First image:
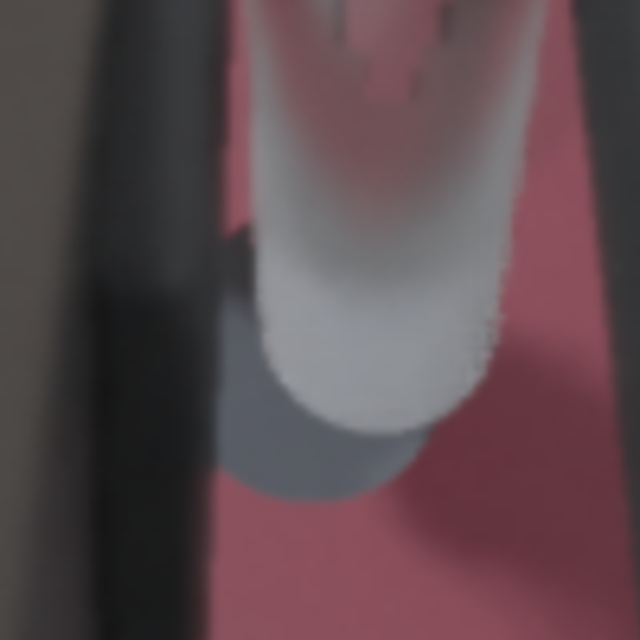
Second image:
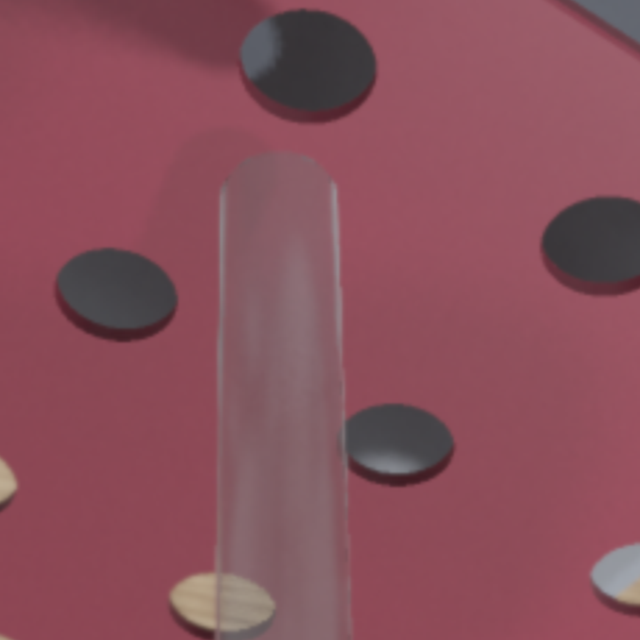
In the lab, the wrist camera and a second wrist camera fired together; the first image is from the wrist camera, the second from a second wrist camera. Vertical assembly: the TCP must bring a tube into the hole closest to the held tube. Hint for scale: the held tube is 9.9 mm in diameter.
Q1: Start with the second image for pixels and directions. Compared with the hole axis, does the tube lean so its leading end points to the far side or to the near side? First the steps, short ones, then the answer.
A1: If it were straight, the tube would be seen about 39° from end-on
It's seen about 45° from end-on
Its tail end leans 45 - 39 = 6° to the far side, so its leading end points to the near side
So: near side

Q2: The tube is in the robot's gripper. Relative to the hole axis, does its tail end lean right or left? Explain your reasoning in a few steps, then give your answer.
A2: Leading end at (278, 189)
30 mm back along its center line: (281, 469)
If it were straight, that would be at (244, 440)
The difference has a component of 40.6 px right
At about 13.16 px/mm, that's 40.6 / 13.16 = 3.1 mm
Its tail end leans asin(3.1 / 30) = 6° that way, so its leading end points left
So: right

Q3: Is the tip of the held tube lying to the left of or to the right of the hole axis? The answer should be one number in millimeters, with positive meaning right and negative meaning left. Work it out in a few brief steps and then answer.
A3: Leading end at (278, 189), hole at (307, 68)
Gap along the axis ≈ 17.7 mm
Pushed straight in, it lands at (295, 65)
Its miss has a component of 12.5 px left
Scale that way ≈ 11.06 px/mm
Offset = 12.5 / 11.06 = 1.1 mm
So: -1.1
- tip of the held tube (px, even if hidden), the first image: (379, 313)
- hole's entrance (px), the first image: (311, 353)
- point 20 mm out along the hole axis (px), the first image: (357, 301)
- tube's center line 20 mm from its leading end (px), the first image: (384, 194)
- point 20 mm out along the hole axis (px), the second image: (289, 209)
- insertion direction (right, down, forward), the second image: [0.09, -0.73, 0.68]
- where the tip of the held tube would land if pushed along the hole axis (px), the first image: (336, 358)

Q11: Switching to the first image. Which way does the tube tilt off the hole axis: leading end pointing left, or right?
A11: right

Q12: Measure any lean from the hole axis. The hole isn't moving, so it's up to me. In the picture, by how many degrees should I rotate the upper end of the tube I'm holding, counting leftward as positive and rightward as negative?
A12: -5°
